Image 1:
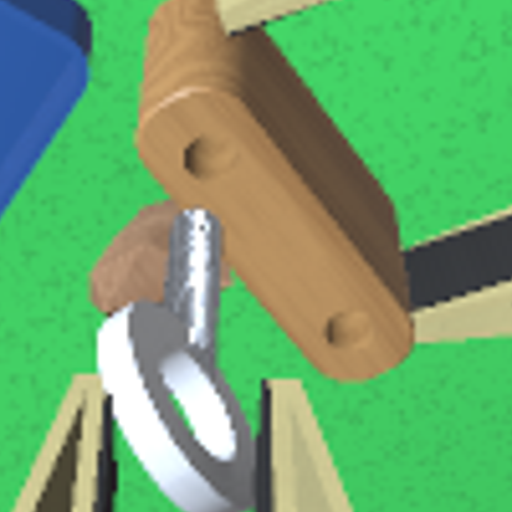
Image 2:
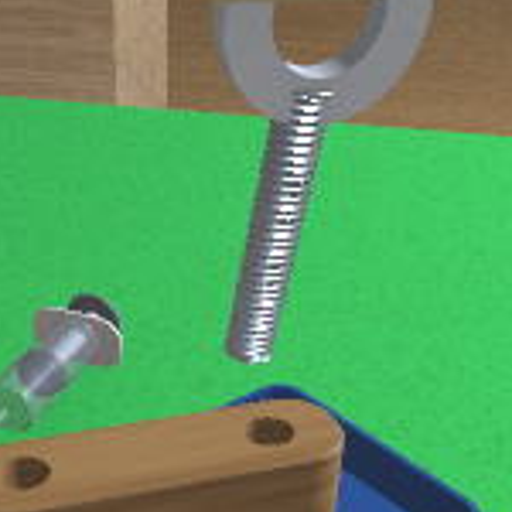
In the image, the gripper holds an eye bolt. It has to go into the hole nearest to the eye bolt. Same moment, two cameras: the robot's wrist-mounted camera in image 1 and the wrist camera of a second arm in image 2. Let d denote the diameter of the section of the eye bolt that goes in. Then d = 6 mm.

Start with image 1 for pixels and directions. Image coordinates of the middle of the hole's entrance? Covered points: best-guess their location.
(210, 158)
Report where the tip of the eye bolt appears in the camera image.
(196, 230)
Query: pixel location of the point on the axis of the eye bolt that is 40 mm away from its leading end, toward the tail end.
(180, 420)
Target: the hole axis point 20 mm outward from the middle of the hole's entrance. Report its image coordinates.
(208, 256)
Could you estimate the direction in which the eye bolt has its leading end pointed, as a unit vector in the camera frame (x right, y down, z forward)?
[0.05, -0.47, 0.88]
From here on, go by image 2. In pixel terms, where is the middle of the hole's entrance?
(268, 431)
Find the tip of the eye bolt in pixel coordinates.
(247, 352)
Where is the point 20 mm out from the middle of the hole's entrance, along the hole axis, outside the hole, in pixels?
(278, 283)
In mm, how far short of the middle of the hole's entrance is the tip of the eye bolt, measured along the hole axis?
10 mm
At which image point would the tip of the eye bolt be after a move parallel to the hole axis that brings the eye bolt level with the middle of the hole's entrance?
(244, 420)
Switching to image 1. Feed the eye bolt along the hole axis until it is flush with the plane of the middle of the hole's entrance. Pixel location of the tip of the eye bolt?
(198, 184)
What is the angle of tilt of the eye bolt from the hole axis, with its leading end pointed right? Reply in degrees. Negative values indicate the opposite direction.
1
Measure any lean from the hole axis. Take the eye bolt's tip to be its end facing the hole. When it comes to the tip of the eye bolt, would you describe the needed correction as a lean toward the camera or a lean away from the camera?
Toward
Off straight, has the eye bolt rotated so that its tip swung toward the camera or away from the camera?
Away from the camera
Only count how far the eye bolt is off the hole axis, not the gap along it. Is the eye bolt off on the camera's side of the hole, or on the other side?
the other side
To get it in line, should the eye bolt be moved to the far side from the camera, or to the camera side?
To the camera side, 4 mm.
